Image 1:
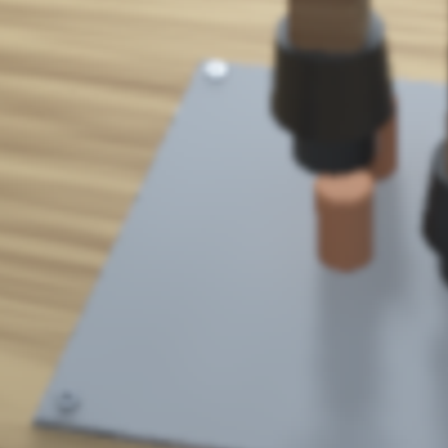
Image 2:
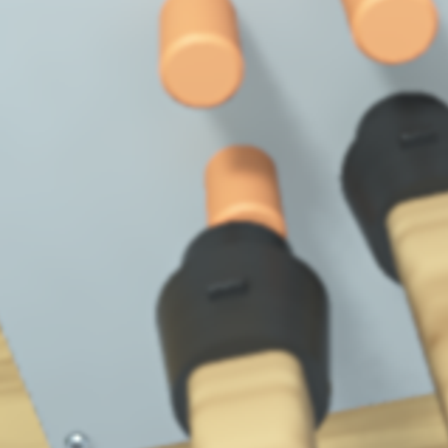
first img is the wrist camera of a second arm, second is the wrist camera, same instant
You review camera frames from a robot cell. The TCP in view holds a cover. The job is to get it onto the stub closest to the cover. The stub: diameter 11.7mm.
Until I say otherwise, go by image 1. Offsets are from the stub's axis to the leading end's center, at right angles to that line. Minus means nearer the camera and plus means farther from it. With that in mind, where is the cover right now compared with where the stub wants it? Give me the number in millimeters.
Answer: +1 mm
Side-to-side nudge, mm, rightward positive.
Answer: 2 mm
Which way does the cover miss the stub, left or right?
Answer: left
